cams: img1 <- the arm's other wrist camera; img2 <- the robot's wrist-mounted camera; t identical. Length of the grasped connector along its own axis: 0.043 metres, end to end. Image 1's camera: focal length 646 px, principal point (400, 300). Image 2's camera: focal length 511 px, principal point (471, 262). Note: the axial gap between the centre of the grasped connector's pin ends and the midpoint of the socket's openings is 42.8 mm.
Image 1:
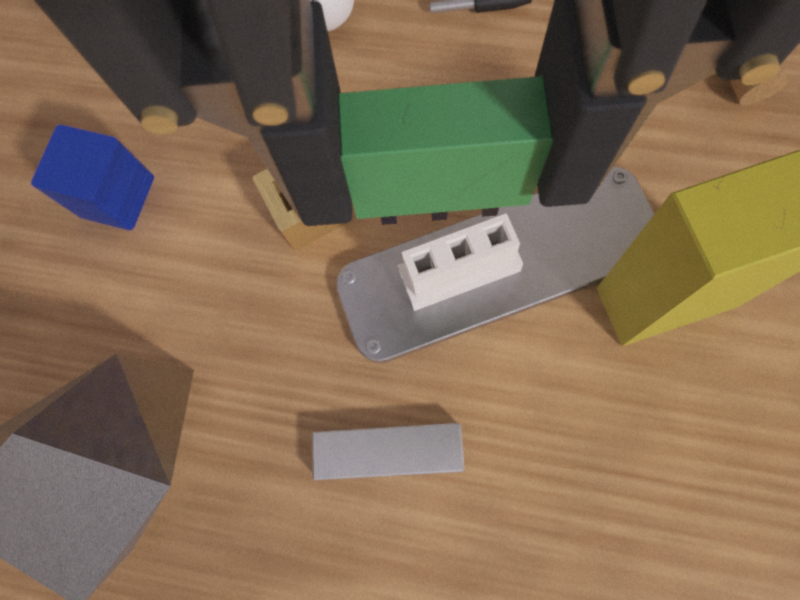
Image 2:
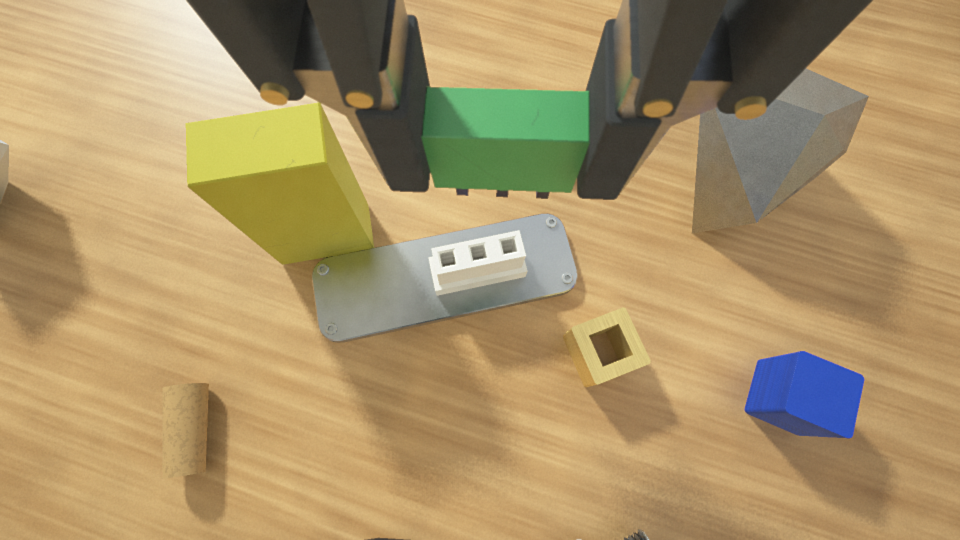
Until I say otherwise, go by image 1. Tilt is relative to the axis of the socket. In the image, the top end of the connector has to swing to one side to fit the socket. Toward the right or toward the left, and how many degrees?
Toward the left, 2°
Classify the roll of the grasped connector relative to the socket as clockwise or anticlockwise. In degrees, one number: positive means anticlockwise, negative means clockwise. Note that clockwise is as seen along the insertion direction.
-16
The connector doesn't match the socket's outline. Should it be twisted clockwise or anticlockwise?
anticlockwise
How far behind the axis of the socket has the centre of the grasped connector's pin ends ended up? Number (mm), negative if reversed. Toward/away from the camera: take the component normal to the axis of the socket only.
-6
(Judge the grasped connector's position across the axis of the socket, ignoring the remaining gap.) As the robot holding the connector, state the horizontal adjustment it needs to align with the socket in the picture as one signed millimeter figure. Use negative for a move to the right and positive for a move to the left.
-6 mm
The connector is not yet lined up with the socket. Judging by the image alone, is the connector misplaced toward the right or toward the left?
Toward the left
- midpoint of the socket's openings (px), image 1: (460, 247)
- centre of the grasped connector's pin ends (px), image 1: (438, 213)
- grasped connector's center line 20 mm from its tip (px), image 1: (440, 174)
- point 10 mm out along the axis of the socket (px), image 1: (460, 236)
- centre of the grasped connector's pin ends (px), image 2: (502, 191)
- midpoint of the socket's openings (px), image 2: (478, 252)
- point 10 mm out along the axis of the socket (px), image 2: (479, 243)
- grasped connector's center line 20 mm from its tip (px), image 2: (503, 160)
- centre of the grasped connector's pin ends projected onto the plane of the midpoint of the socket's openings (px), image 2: (495, 239)
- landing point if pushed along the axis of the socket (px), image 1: (441, 267)
